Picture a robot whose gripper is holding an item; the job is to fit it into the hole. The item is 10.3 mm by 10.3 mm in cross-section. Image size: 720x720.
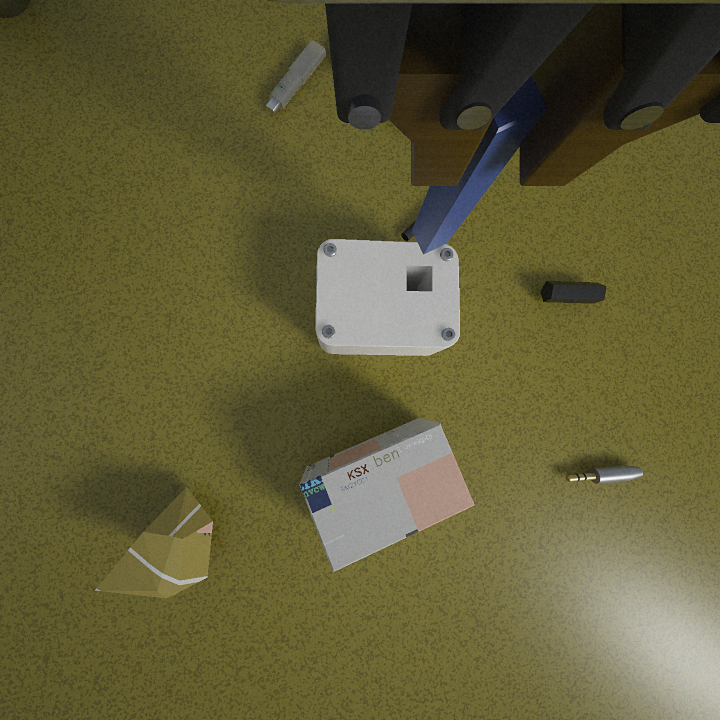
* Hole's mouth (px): (419, 278)
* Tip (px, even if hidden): (429, 237)
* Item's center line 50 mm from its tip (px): (472, 160)
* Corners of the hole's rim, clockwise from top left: (406, 265), (432, 266), (432, 291), (406, 290)
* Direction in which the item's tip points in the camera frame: [0.00, 0.00, 1.00]
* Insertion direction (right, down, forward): [-0.07, 0.10, 0.99]
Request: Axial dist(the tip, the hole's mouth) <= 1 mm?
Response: No
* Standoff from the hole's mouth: 1.26 cm
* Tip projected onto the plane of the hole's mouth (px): (421, 251)
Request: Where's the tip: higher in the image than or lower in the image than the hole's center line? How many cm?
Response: Higher, 1.20 cm
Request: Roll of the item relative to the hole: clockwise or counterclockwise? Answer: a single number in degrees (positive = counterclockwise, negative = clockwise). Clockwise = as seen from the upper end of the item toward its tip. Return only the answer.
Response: 26
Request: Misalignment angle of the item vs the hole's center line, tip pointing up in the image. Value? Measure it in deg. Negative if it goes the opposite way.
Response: 6
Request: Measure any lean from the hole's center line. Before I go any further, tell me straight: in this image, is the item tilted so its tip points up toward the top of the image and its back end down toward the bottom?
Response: Yes
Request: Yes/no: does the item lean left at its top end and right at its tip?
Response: yes
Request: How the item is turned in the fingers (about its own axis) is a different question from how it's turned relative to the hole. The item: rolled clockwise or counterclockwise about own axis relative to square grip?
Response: Counterclockwise
